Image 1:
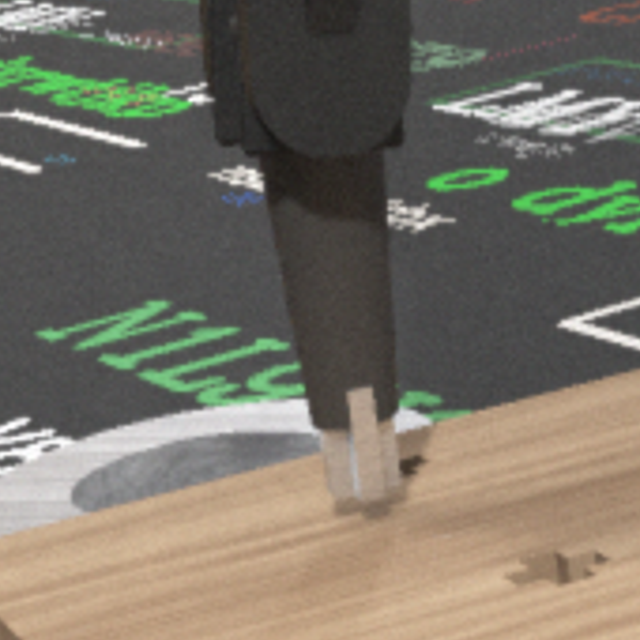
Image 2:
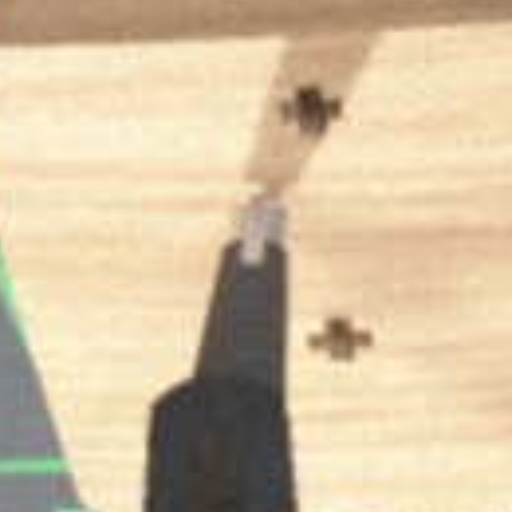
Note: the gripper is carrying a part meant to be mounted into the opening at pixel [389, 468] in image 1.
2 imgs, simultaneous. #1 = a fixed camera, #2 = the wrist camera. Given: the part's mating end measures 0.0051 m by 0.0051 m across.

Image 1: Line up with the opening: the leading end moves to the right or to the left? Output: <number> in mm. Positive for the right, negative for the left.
2.0
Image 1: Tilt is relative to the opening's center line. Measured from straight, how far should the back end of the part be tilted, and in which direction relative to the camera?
6°, away from the camera
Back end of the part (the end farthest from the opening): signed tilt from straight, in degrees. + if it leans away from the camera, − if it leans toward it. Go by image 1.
-6°
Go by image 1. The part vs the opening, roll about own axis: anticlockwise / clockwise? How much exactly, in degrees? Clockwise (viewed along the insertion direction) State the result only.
7 deg clockwise
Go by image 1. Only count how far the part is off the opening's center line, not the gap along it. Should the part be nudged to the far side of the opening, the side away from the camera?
Yes
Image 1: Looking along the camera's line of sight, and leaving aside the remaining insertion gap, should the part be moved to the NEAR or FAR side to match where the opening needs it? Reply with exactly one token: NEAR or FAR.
FAR
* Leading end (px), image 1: (364, 488)
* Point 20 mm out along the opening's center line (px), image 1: (347, 207)
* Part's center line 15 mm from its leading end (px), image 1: (338, 290)
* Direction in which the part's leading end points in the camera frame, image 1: [0.11, 0.89, 0.44]
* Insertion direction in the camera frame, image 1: [0.15, 0.93, 0.34]
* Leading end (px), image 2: (260, 210)
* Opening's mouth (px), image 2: (310, 111)
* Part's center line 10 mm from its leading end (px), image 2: (250, 292)
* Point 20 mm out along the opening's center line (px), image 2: (293, 262)
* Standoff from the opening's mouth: 2.2 mm
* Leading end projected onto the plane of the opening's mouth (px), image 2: (263, 196)
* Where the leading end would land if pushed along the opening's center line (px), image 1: (369, 517)
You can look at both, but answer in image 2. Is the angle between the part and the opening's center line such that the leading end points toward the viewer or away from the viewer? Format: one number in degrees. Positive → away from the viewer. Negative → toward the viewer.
-6
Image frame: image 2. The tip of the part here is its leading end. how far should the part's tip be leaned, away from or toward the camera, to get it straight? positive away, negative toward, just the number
+6°
